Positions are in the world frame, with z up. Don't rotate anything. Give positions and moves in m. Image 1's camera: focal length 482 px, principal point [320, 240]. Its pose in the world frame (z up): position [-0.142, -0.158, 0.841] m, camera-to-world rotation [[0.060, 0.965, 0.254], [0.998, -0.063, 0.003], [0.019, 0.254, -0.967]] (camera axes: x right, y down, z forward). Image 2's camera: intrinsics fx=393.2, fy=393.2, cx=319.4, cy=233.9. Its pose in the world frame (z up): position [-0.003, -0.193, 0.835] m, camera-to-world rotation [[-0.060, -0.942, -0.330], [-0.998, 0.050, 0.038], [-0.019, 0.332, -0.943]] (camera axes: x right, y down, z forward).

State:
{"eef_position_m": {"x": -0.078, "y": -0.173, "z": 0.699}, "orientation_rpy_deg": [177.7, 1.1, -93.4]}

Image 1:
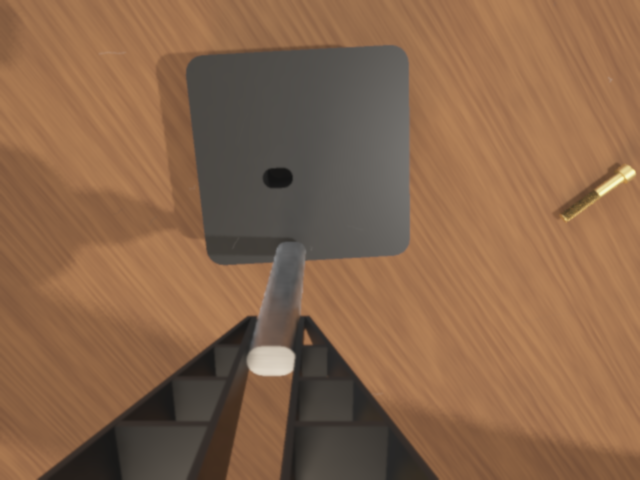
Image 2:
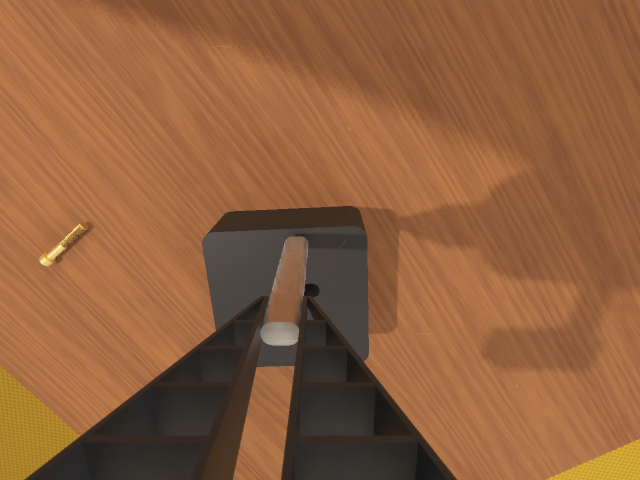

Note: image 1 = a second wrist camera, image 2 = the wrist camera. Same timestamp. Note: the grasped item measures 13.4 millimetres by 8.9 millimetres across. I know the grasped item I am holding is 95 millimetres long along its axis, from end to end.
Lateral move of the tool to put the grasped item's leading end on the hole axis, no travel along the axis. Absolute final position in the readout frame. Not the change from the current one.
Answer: {"x": -0.111, "y": -0.177, "z": 0.699}
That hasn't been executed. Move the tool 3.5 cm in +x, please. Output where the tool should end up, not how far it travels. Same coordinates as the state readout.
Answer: {"x": -0.043, "y": -0.173, "z": 0.699}
